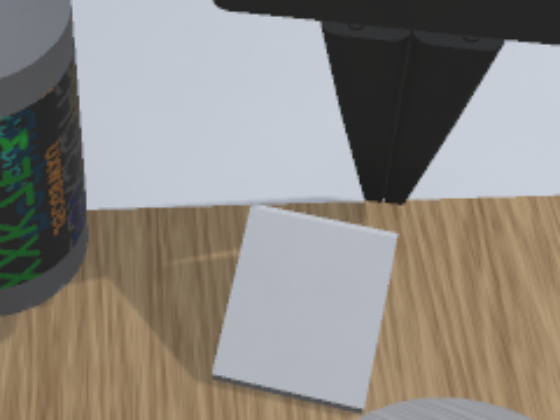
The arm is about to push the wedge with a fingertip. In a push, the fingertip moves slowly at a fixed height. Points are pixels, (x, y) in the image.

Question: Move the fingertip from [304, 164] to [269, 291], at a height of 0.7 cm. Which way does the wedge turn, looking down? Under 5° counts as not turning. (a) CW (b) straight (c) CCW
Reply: c

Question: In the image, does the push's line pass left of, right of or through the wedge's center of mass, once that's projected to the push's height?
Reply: Left of it

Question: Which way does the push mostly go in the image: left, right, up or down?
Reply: down
